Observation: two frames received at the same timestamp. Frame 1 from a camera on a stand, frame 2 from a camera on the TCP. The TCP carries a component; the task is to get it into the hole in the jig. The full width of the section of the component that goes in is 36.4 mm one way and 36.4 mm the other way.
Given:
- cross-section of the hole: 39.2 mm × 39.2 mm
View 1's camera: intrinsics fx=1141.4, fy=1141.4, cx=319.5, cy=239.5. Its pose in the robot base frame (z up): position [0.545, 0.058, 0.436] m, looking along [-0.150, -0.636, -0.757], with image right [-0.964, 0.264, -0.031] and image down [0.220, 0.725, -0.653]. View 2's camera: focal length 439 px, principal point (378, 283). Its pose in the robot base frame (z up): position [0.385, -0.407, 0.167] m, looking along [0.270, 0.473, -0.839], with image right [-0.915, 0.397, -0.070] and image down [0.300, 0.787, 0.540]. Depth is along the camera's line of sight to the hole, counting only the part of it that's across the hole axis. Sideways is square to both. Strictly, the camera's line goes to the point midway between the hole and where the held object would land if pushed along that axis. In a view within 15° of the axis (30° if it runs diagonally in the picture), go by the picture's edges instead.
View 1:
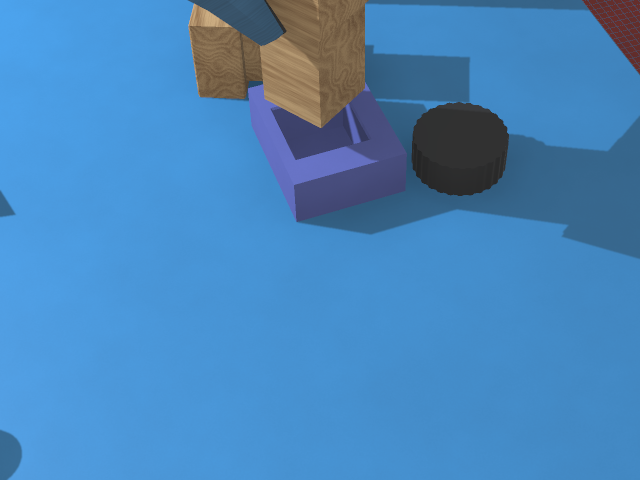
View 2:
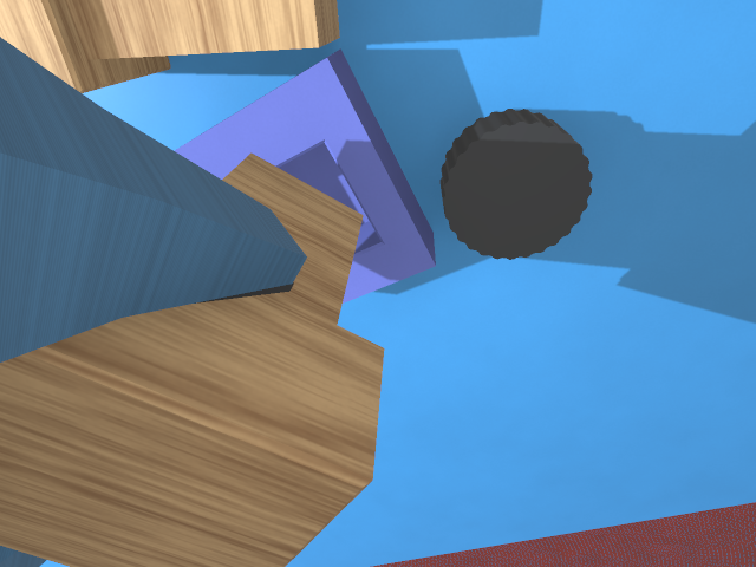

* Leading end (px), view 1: (314, 93)
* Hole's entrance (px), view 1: (320, 123)
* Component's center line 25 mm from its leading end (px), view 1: (313, 55)
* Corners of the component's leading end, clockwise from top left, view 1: (264, 98), (309, 60), (365, 88), (321, 128)
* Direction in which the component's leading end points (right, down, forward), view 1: [0.03, 0.65, 0.76]
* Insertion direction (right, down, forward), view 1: [0.03, 0.65, 0.76]
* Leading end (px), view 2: (284, 232)
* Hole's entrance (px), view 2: (305, 219)
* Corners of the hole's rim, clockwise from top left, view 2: (227, 195), (323, 143), (381, 243), (290, 282)
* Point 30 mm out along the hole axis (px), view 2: (284, 262)
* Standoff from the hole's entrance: 17.3 mm
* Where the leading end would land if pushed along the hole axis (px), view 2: (297, 210)
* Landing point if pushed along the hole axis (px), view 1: (316, 118)
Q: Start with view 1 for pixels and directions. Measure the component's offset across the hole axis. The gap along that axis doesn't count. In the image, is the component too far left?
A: Yes
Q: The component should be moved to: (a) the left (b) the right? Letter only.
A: b
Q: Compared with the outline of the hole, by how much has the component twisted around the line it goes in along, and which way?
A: Anticlockwise, 32°.
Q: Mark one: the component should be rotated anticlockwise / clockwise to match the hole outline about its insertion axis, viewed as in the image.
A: clockwise
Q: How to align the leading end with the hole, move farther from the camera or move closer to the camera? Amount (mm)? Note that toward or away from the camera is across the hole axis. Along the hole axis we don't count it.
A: 3.8 mm closer
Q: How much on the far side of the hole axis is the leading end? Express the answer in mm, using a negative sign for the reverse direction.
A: 3.8
